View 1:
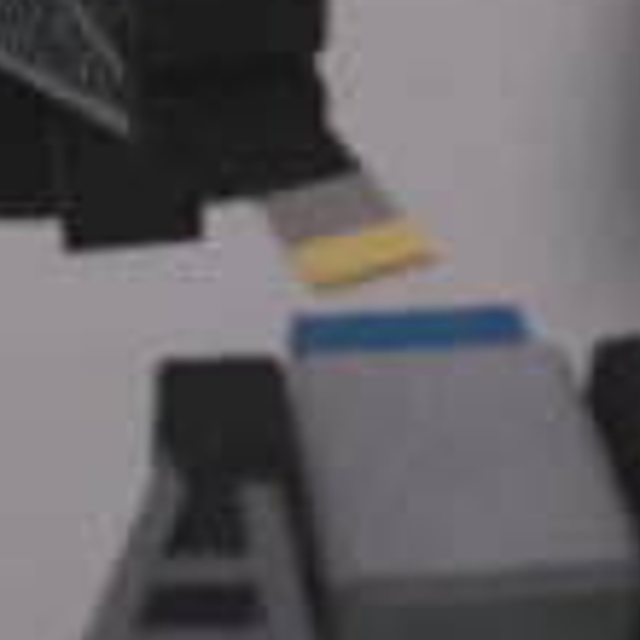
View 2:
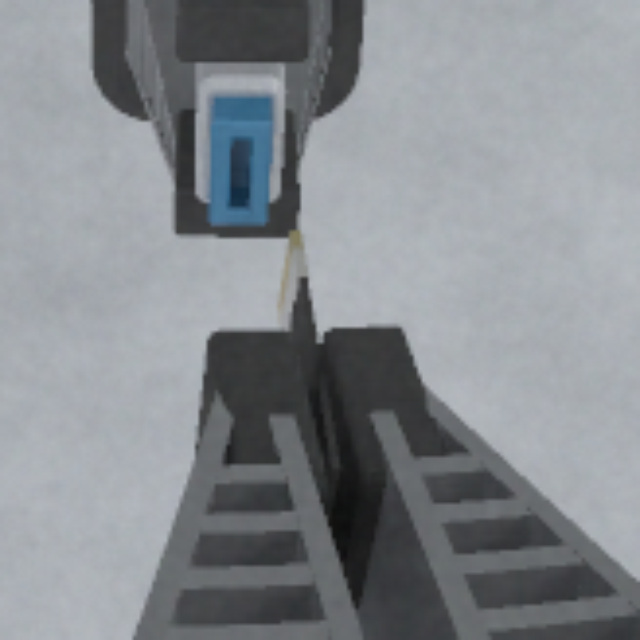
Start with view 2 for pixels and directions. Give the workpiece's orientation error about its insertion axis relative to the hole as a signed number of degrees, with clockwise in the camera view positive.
6°
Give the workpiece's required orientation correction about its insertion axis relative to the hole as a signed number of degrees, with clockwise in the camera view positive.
-6°
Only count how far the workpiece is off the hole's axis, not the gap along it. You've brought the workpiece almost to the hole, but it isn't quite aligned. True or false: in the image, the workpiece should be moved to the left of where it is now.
True
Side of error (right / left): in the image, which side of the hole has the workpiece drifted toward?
Right
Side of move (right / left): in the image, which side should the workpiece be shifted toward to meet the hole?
Left
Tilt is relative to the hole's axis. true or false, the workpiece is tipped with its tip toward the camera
false
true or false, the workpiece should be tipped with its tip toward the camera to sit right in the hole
true
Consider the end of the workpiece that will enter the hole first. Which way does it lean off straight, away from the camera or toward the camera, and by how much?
Away from the camera, 14°
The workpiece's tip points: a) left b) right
a
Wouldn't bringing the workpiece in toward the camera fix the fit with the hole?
Yes
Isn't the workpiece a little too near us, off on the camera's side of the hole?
No
